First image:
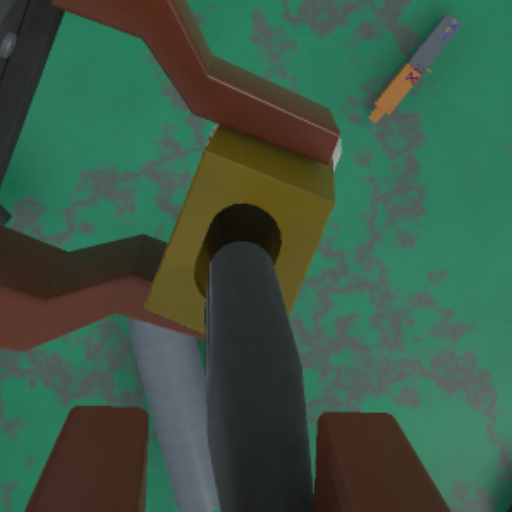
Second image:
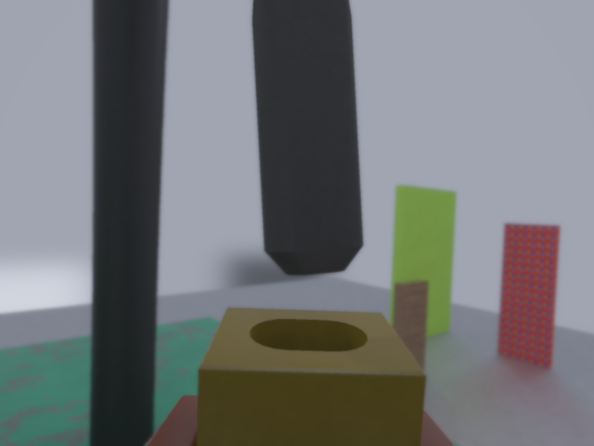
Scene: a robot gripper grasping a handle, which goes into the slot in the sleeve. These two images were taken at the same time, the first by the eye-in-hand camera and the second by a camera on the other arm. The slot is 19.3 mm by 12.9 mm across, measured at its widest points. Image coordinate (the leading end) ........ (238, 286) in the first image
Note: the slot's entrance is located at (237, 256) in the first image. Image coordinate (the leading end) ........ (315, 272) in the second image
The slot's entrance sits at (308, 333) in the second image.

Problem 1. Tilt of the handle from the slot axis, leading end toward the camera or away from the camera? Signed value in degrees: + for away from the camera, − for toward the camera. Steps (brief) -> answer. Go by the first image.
Leading end at (238, 286)
50 mm back along its center line: (260, 443)
If it were straight, that would be at (194, 464)
The difference has a component of 36.1 px toward the camera
At about 9.06 px/mm, that's 36.1 / 9.06 = 4.0 mm
Its tail end leans asin(4.0 / 50) = 5° that way, so its leading end points away from the camera
Answer: 5

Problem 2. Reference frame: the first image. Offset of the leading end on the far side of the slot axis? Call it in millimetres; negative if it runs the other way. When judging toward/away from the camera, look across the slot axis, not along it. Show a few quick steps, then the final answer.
The first image: leading end at (238, 286), slot at (237, 256)
The second image: leading end at (315, 272), slot at (308, 333)
Let g be the gap along the axis, d the offset away from the first image's camera, and s the offset to the right in the first image
s ≈ 1.4 mm
In the first image it looks 4.3 mm out along the axis: 0.34 g + 0.94 d - 0.01 s = 4.3
In the second image it looks 9.8 mm out along the axis: 0.92 g + 0.07 d + 0.37 s = 9.8
Solving: g = 10.0 mm, d = 1.0 mm
Answer: 1.0

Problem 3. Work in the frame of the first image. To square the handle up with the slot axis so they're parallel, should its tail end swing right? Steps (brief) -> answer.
Leading end at (238, 286)
50 mm back along its center line: (260, 443)
If it were straight, that would be at (194, 464)
The difference has a component of 58.7 px right
At about 9.59 px/mm, that's 58.7 / 9.59 = 6.1 mm
Its tail end leans asin(6.1 / 50) = 7° that way, so its leading end points left
Answer: no

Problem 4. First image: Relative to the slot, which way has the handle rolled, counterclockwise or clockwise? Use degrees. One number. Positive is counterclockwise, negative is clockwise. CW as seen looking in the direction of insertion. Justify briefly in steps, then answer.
Across its leading end, its midline runs from (219, 284) to (257, 287)
Matched to the slot, that would run from (220, 279) to (256, 292)
So it's rolled about 16° counterclockwise
Answer: 16
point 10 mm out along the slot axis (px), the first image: (231, 278)
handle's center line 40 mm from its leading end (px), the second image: (302, 29)
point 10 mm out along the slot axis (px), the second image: (311, 274)
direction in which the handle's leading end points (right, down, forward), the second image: [0.05, 1.00, 0.01]
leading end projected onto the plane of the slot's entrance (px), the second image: (312, 330)
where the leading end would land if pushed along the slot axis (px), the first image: (243, 264)

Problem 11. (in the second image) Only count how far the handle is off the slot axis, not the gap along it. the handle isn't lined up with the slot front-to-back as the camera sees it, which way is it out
back, away from the camera

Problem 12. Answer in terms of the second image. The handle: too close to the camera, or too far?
Too far

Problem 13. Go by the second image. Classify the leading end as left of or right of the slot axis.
right

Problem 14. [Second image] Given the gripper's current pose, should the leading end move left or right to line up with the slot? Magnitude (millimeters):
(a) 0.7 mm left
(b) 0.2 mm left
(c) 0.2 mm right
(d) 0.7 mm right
a

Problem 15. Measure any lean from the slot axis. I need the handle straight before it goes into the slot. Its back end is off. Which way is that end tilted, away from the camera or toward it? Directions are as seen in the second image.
Away from the camera.

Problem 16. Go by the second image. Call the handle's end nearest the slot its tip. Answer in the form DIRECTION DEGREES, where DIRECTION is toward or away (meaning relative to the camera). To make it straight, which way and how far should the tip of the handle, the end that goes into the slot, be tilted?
away 6
